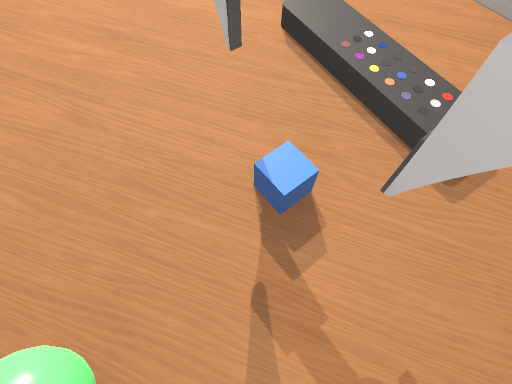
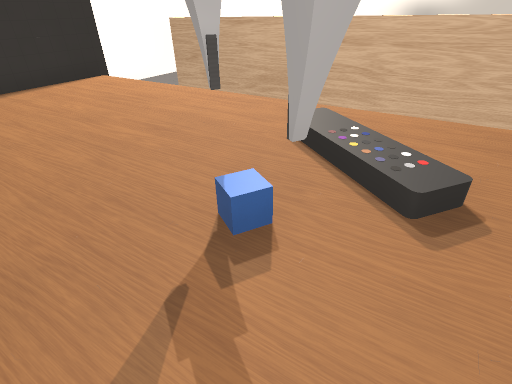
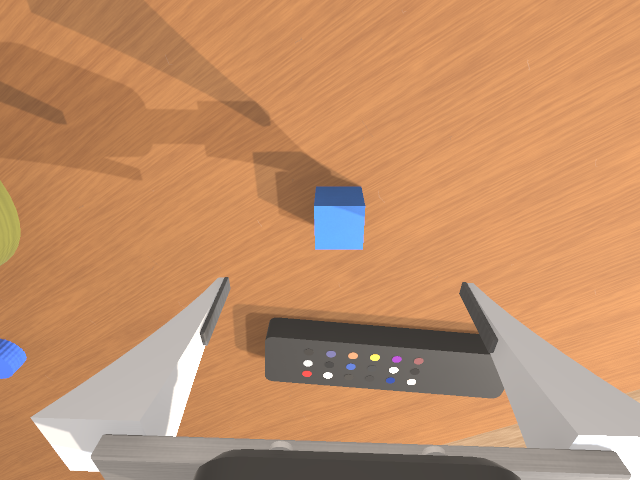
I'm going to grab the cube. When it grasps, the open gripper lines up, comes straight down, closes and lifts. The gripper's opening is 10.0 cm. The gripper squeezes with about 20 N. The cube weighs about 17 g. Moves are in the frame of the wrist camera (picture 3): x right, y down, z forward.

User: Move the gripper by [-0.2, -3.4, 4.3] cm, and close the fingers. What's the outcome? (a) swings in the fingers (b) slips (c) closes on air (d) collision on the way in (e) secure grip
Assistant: e
